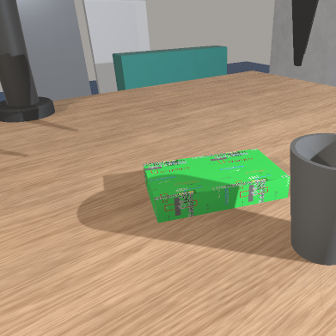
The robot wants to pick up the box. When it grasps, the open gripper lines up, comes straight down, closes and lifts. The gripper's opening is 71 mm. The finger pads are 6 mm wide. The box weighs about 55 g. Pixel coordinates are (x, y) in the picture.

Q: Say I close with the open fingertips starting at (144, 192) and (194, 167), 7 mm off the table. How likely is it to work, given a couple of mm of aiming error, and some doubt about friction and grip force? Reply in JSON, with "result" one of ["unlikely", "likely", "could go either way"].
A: {"result": "unlikely"}
